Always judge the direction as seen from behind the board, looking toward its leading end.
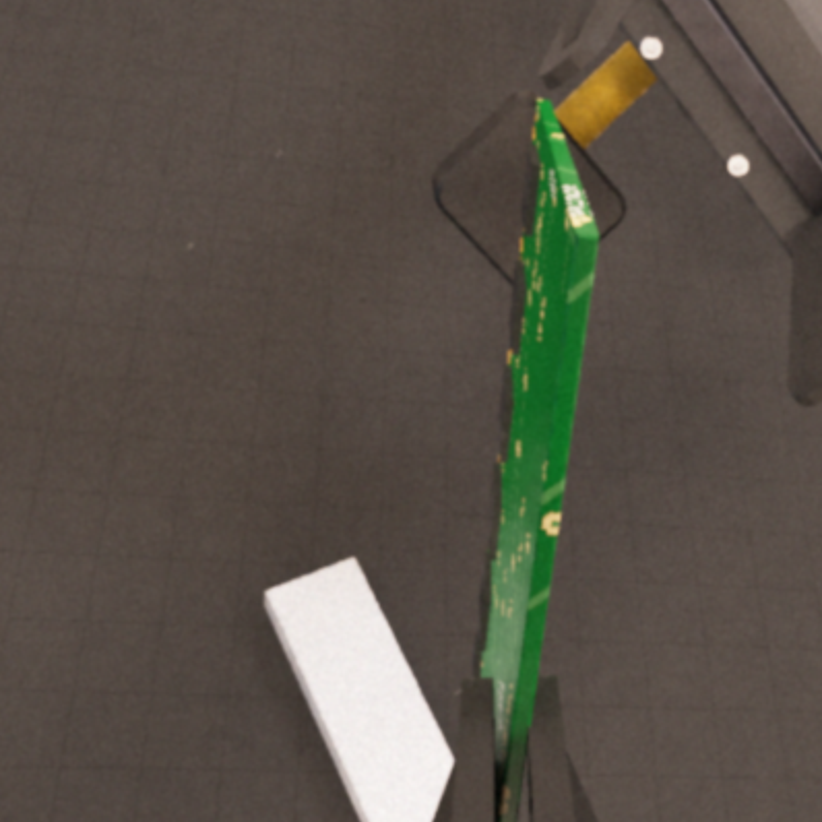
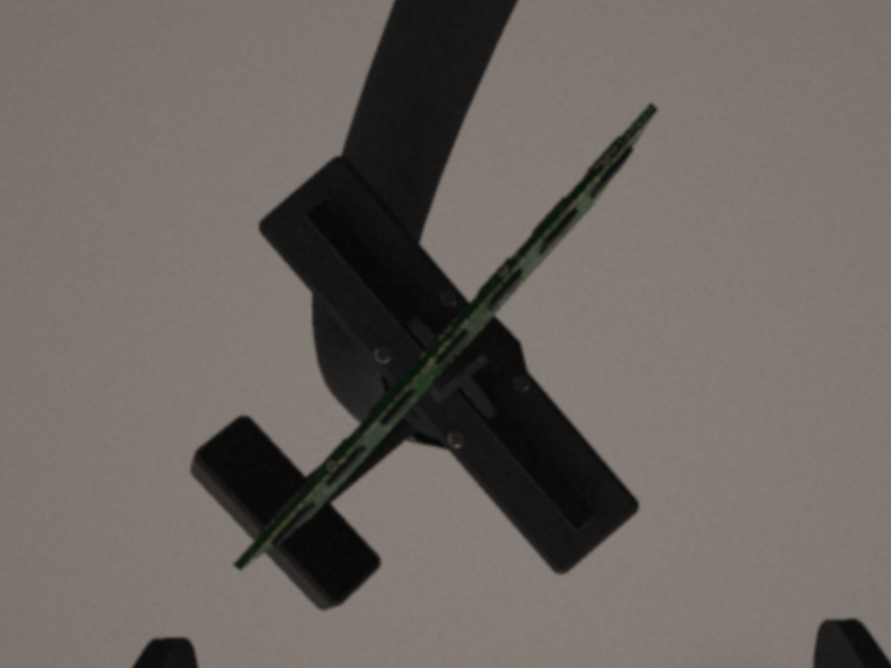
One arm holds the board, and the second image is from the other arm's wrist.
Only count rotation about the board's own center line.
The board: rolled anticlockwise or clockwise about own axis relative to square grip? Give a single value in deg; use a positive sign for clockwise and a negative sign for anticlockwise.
7
